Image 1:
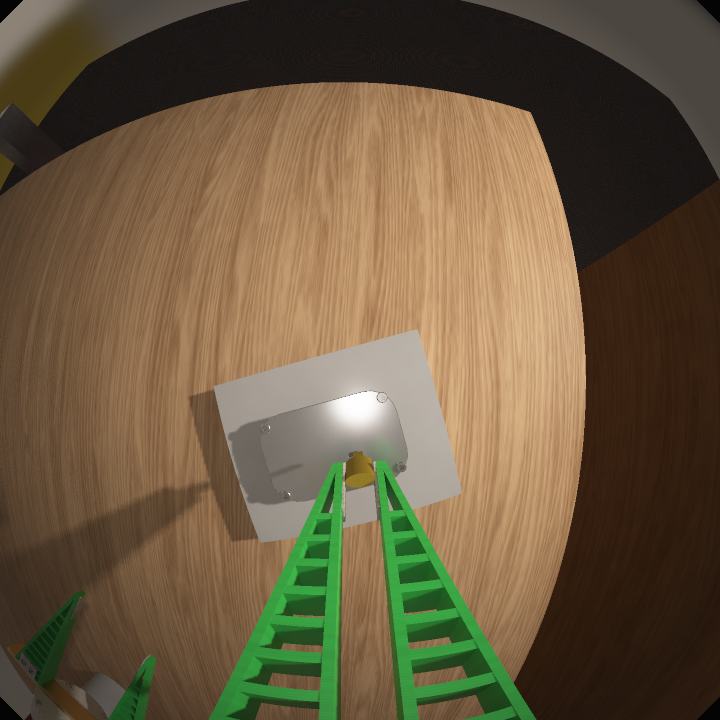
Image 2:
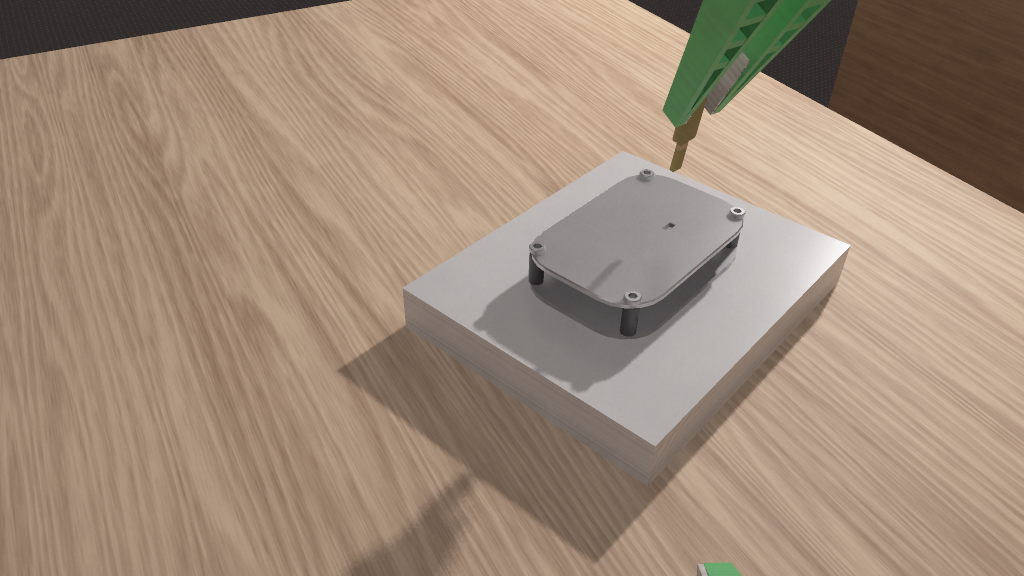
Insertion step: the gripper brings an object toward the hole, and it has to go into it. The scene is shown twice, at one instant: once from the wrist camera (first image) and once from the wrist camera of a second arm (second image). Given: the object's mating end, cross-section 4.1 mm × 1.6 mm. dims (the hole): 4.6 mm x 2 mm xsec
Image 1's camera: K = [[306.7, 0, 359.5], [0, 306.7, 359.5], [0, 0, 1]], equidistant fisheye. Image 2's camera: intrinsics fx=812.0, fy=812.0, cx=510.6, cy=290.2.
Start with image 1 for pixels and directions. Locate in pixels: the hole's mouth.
[352, 454]

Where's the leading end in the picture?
[358, 453]

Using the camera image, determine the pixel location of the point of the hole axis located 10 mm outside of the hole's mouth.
[352, 458]

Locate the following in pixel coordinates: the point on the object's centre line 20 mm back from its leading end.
[359, 468]

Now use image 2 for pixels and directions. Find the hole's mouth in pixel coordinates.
[668, 226]

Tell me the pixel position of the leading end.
[675, 169]

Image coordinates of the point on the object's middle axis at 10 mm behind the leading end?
[682, 142]

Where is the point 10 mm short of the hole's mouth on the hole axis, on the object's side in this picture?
[673, 201]

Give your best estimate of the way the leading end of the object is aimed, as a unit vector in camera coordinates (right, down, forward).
[-0.10, 0.72, 0.68]

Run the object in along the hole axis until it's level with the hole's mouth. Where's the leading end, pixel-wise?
[667, 218]

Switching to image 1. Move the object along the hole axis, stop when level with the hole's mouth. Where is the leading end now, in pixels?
[358, 446]

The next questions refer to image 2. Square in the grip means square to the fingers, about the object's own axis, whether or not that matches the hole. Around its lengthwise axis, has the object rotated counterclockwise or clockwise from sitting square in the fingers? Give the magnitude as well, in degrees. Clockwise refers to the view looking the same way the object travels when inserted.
Hard to tell from this view: somewhere between 3 degrees clockwise and 26 degrees counterclockwise. A closer look or another angle would help.

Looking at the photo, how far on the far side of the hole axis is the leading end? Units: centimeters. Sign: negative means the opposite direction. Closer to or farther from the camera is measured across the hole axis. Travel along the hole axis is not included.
0.48

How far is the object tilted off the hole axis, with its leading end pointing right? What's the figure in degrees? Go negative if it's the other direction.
-6

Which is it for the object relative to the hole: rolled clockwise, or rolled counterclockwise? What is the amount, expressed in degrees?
Unclear from this view: probably between 13 degrees clockwise and 16 degrees counterclockwise. I'd look again from closer, or from another side.

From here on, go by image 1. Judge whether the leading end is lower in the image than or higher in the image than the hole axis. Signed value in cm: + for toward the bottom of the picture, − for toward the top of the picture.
-0.40

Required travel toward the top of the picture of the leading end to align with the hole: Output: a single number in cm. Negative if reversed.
-0.40

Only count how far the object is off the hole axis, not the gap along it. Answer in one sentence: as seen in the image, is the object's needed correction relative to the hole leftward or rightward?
Its needed correction is leftward.

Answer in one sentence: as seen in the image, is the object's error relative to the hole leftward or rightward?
Its error is rightward.
